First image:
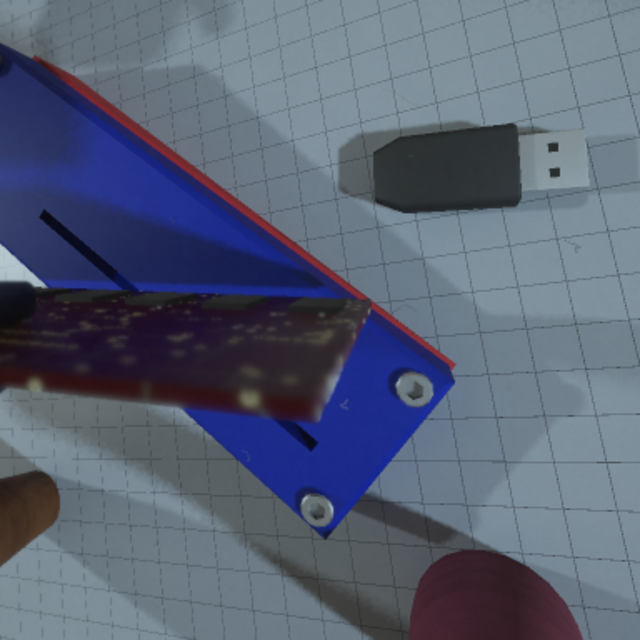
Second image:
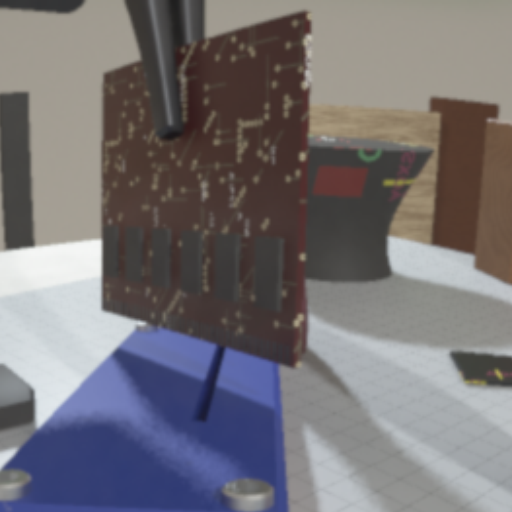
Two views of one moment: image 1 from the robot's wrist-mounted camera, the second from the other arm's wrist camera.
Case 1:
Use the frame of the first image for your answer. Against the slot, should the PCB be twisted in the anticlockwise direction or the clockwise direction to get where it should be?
clockwise
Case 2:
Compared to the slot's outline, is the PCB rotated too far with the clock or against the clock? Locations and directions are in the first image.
against
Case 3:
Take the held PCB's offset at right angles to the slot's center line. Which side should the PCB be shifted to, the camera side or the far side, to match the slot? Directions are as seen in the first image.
The far side, 6.0 mm.
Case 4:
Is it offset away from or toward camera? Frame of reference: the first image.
Toward
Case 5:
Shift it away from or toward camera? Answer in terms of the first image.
Away
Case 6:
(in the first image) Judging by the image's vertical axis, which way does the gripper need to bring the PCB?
Down
